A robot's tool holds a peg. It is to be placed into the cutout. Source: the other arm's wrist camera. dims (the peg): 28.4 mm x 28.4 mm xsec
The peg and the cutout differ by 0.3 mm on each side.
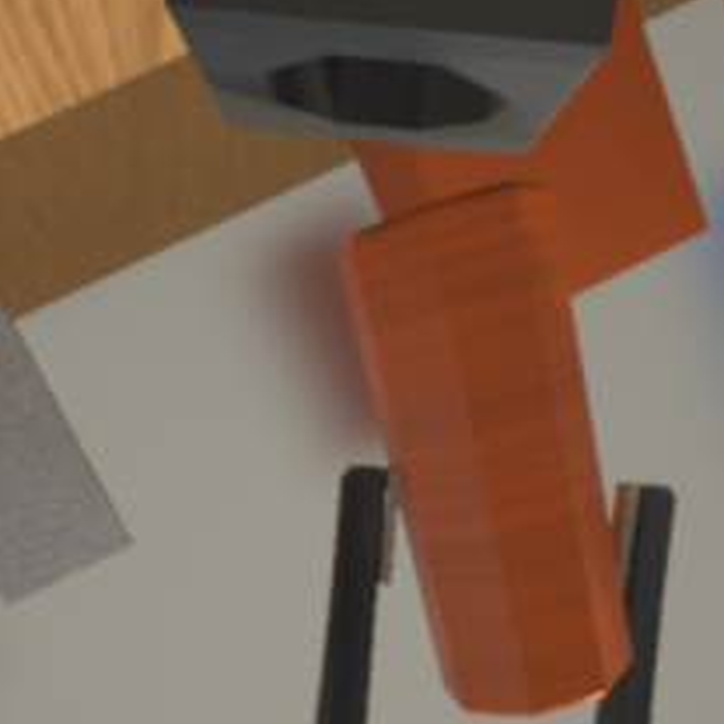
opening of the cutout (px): [381, 97]
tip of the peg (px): [438, 214]
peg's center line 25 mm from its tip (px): [476, 395]
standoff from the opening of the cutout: 12.2 mm
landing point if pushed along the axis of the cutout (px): [449, 114]
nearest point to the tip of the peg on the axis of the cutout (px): [371, 202]
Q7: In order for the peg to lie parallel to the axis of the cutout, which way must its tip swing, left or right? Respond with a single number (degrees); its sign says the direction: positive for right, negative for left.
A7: 20
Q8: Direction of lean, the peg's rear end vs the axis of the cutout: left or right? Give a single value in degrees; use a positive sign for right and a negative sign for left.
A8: 20
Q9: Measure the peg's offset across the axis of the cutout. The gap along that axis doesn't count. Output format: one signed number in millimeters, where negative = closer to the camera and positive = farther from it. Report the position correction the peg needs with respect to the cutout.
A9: -4.7
